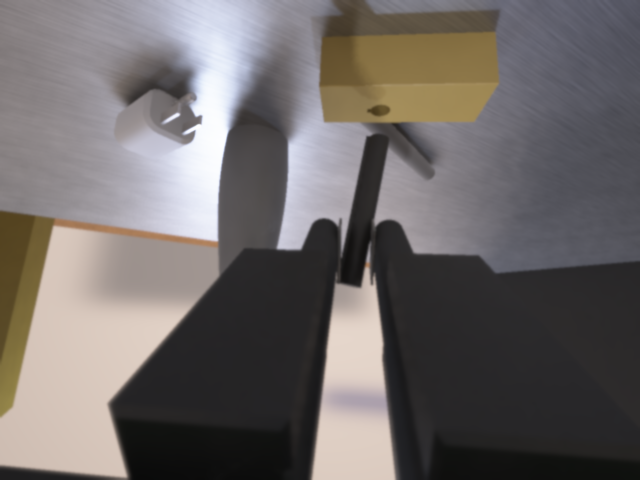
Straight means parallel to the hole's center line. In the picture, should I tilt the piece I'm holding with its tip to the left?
Yes
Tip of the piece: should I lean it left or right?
Left.
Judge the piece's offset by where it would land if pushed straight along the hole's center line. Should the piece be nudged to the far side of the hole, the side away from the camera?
Yes
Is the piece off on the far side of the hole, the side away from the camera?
No
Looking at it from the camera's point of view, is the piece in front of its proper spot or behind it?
front
